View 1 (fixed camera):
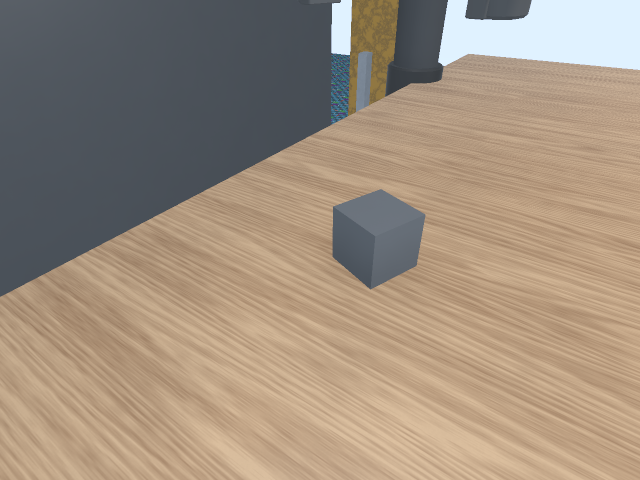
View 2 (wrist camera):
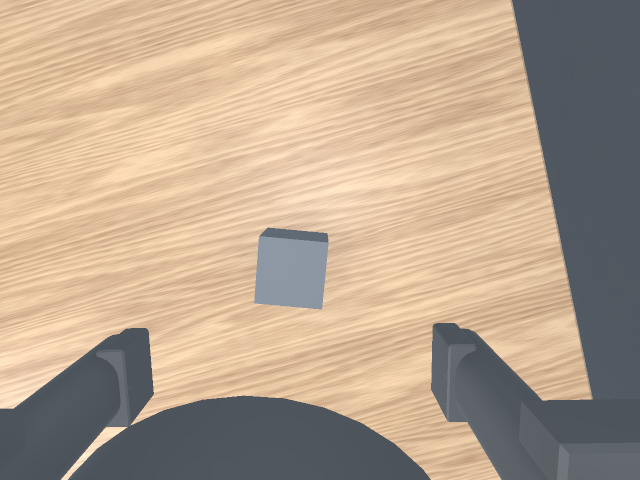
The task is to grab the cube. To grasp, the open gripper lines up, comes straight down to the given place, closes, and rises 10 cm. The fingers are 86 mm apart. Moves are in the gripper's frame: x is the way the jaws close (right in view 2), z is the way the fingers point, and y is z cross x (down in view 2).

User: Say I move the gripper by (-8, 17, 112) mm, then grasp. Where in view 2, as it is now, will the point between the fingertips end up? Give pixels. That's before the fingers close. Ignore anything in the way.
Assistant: (292, 304)

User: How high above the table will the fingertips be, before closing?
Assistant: 23 mm

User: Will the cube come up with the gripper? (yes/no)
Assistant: yes

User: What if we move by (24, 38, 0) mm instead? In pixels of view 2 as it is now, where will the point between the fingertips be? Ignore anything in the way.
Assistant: (367, 470)

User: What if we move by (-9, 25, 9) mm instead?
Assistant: (267, 419)

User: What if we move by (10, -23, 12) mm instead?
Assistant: (322, 277)

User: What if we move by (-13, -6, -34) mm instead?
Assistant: (220, 401)
